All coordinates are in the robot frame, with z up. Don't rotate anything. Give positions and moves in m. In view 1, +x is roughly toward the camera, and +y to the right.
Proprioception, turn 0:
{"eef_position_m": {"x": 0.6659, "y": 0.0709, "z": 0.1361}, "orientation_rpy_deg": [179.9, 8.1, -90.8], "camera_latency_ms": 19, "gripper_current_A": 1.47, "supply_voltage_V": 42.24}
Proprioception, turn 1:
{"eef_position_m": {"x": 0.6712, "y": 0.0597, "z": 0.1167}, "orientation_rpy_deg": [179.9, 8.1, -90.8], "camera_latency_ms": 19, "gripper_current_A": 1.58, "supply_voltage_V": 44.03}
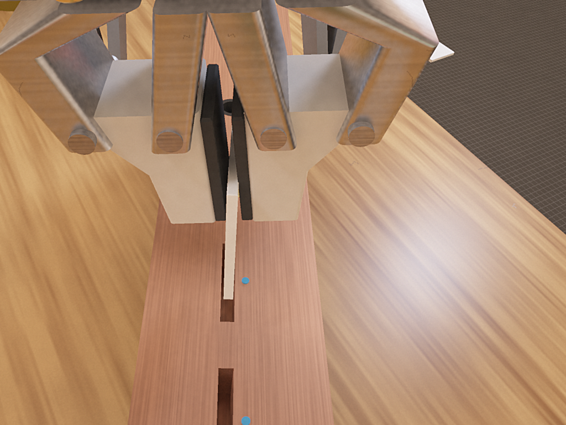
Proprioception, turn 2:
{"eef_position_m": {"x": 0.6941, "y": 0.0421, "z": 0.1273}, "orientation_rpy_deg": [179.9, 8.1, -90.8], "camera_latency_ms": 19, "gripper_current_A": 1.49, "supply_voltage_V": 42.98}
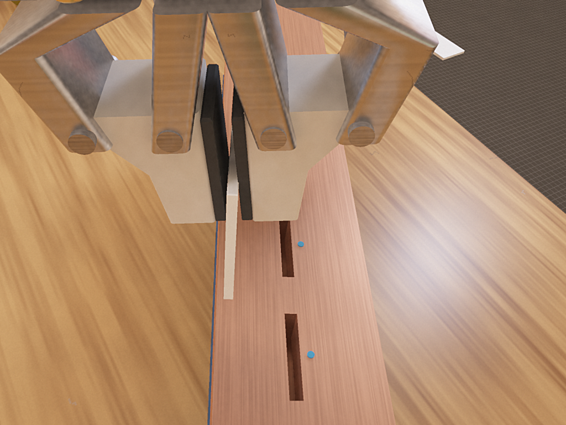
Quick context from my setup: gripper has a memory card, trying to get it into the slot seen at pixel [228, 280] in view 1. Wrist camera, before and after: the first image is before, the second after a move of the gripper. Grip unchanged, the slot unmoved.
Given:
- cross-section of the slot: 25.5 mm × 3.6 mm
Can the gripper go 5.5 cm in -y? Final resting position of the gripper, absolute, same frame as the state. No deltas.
{"x": 0.6941, "y": -0.0129, "z": 0.1273}
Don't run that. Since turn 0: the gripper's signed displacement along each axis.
{"x": 0.0282, "y": -0.0288, "z": -0.0088}
